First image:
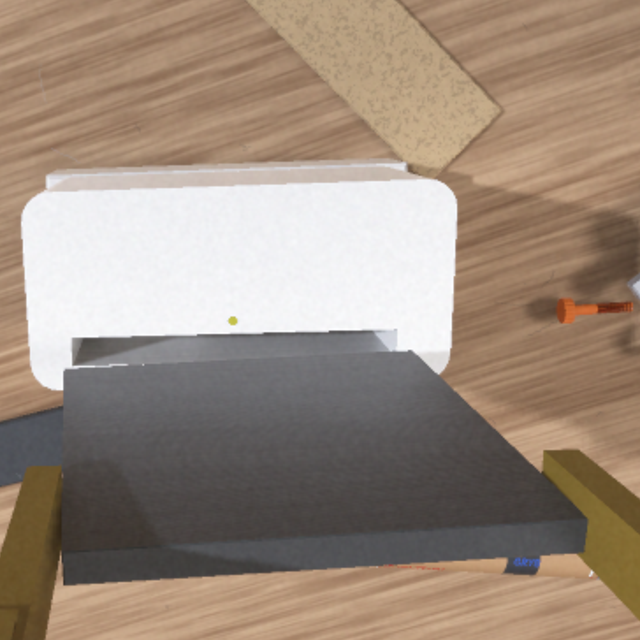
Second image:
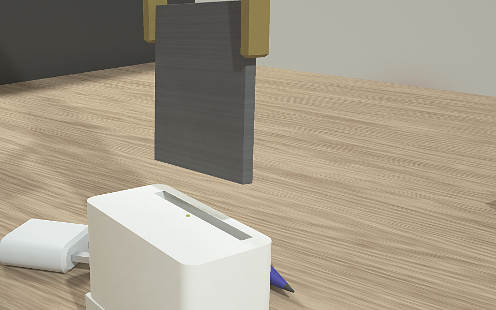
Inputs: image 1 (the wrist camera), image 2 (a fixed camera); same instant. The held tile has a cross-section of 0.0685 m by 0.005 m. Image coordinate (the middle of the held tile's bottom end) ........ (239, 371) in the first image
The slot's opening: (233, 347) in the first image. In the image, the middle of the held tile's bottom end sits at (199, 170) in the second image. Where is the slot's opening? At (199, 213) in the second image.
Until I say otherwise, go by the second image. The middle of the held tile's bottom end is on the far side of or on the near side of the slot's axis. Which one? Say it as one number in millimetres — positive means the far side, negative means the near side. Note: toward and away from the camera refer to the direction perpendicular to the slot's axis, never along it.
0
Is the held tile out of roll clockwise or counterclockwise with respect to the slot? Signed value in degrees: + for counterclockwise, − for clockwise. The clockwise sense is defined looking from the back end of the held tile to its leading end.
0.0
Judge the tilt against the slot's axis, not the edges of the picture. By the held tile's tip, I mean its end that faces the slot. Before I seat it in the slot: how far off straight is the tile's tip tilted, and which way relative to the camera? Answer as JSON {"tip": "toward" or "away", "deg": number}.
{"tip": "toward", "deg": 7.2}
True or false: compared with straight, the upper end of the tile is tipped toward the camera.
False
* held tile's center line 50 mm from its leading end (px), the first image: (292, 480)
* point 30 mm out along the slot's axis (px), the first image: (241, 385)
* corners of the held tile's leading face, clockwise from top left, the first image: (63, 368), (411, 349), (410, 373), (65, 392)
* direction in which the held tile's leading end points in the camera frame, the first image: [-0.06, -0.34, 0.94]
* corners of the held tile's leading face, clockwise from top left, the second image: (154, 160), (163, 159), (252, 183), (242, 184)
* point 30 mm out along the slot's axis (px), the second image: (199, 148)
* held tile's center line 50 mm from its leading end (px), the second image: (201, 55)
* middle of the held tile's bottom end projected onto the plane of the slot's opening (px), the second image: (199, 213)
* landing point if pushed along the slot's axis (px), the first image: (233, 347)
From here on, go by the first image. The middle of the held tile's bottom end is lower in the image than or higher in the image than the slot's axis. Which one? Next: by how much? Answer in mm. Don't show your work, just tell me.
0 mm
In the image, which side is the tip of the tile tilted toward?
Left
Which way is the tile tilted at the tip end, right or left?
Left
